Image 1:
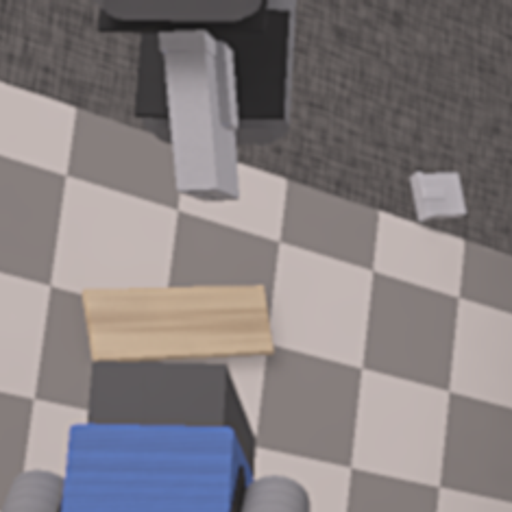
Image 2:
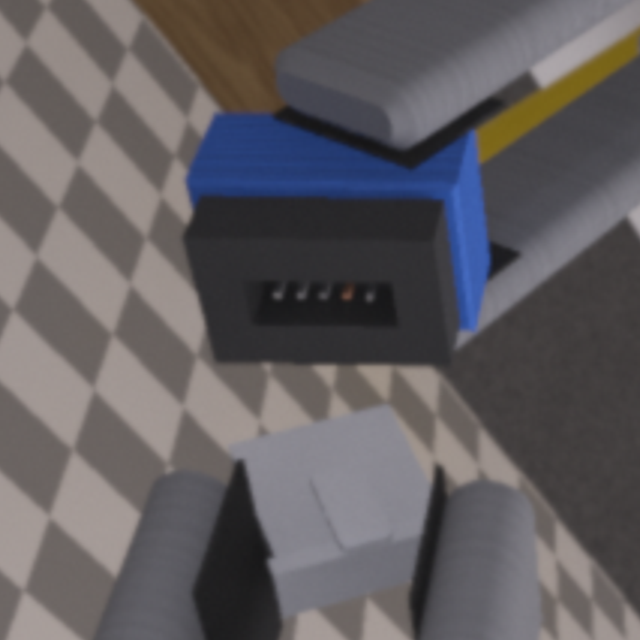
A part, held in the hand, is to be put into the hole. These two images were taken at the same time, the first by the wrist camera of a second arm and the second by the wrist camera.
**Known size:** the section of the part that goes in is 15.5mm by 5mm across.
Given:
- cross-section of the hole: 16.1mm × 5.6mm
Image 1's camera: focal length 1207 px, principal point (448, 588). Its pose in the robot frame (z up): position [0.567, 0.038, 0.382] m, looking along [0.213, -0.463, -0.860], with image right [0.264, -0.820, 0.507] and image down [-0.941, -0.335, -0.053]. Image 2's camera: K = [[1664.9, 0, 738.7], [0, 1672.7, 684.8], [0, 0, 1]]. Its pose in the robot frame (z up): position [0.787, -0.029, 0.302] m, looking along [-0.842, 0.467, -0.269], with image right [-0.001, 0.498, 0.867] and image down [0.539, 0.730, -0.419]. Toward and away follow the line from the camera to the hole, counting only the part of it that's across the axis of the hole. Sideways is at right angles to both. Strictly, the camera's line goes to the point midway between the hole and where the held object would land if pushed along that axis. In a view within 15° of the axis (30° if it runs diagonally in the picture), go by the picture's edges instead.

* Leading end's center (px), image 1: (210, 196)
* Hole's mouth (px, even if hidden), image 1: (181, 403)
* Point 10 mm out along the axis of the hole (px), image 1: (186, 331)
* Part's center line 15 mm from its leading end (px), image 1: (199, 74)
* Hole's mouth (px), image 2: (320, 304)
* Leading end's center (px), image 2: (312, 441)
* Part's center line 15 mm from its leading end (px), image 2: (360, 545)
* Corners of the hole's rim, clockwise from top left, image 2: (240, 280), (391, 282), (399, 327), (251, 325)
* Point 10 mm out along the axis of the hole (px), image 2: (303, 359)
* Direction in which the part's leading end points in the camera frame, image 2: [-0.44, -0.71, 0.56]
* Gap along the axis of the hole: 27.0 mm
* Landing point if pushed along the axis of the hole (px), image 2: (358, 281)
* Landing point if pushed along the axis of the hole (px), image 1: (197, 390)
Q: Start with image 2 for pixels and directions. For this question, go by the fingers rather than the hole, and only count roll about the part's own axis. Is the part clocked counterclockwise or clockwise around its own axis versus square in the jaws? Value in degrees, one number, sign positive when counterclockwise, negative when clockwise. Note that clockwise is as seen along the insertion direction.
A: -2
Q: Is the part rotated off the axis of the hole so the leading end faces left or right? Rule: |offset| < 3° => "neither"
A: Left
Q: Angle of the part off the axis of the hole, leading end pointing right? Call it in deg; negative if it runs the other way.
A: -26
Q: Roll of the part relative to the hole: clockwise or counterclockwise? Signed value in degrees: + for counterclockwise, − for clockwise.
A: -2
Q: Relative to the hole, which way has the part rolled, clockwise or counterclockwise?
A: Clockwise
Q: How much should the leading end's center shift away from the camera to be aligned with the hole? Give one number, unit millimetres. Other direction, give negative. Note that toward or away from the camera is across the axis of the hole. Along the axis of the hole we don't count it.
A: +4.4
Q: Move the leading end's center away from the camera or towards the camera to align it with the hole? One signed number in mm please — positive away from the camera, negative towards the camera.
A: +4.4
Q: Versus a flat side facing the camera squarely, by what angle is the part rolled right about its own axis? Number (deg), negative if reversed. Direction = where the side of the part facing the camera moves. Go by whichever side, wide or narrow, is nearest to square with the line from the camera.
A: +11
